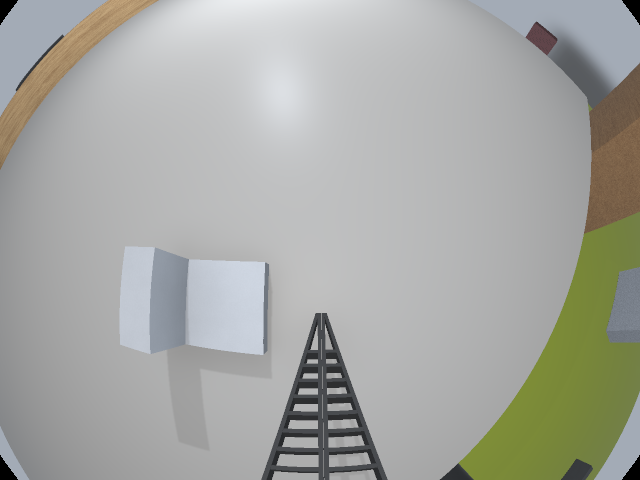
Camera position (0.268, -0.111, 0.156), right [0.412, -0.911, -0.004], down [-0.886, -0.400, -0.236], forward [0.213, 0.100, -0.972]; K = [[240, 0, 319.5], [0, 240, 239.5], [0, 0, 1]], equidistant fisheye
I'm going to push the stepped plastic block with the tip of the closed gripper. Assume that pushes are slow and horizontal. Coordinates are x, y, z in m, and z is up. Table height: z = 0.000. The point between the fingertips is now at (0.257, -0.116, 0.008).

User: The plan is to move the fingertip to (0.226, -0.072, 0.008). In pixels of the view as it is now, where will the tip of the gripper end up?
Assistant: (237, 328)

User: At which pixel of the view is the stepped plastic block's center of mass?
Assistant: (181, 302)

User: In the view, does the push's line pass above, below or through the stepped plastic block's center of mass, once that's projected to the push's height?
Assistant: Below it

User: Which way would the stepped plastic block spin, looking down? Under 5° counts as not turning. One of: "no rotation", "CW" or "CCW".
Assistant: CW
